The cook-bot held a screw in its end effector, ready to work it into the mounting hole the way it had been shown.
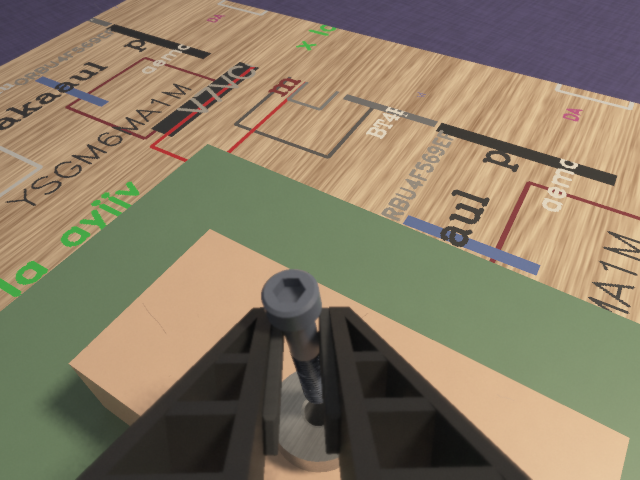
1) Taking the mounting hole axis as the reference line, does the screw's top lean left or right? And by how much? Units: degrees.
left, 5°
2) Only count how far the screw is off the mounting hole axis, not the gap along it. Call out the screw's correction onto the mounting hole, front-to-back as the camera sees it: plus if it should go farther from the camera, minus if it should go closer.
-1 mm
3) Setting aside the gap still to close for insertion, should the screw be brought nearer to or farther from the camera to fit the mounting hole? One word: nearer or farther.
nearer
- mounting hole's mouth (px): (318, 410)
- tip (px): (317, 391)
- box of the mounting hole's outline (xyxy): [304, 396, 332, 425]
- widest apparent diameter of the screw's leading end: 27 px
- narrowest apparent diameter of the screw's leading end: 25 px
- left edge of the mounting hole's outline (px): (303, 411)
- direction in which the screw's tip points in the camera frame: [0.12, 0.65, 0.75]
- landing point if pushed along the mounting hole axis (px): (318, 403)
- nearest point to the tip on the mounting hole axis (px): (317, 399)
